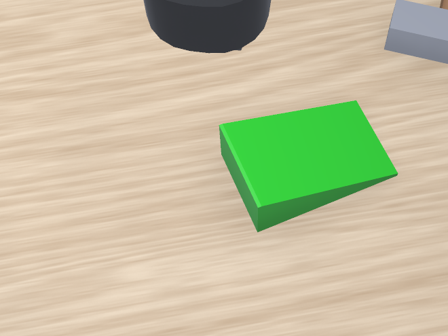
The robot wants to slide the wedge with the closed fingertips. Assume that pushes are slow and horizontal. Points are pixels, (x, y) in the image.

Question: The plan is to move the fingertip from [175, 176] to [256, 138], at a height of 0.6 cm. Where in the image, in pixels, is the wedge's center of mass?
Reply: [290, 163]

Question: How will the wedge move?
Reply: It slides, and turns clockwise by about 35° (seen from above).
